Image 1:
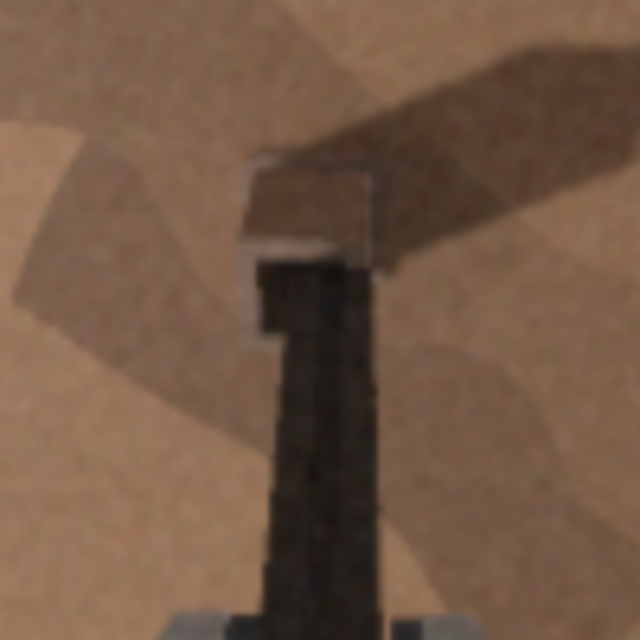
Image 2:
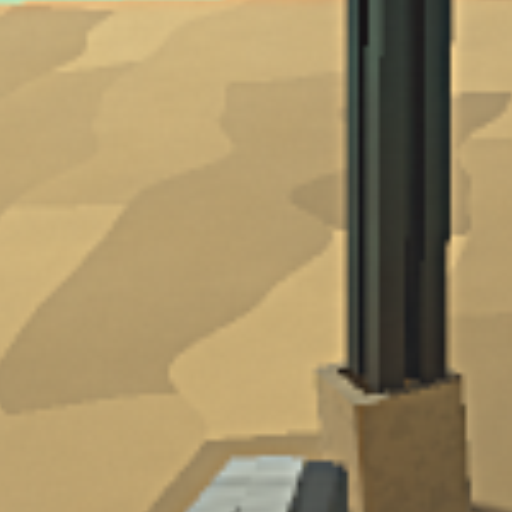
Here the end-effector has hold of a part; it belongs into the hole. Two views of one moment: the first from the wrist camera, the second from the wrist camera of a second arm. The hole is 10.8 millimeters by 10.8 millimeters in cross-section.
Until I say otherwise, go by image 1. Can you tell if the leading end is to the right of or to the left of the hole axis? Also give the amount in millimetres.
right, 4.0 mm
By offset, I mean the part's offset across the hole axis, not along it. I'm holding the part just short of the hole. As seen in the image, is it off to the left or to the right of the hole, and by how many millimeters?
To the right, 4.0 mm
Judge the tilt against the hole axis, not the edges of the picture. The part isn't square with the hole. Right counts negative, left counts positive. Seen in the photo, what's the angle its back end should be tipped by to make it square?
2°
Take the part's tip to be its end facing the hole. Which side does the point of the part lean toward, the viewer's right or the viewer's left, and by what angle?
The viewer's left, 2°
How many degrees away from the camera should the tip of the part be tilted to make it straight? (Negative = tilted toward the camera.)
-4°
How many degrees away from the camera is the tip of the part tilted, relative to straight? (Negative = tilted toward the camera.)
4°
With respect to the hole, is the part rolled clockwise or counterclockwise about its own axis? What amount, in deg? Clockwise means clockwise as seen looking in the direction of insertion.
counterclockwise, 2 degrees
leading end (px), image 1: (333, 307)
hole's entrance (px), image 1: (301, 298)
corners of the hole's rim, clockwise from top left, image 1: (256, 258), (344, 260), (345, 337), (259, 335)
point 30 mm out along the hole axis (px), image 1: (281, 430)
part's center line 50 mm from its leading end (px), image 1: (326, 528)
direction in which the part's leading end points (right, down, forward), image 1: [-0.02, -0.46, 0.89]
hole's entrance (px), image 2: (388, 373)
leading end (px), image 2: (396, 373)
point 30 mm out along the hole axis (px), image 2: (371, 162)
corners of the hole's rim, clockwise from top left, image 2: (335, 370), (408, 352), (441, 377), (366, 395)
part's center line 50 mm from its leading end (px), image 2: (398, 9)
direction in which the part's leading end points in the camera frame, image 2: [-0.04, 0.96, 0.29]
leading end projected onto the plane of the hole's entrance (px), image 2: (397, 383)
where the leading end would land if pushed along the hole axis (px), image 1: (333, 301)
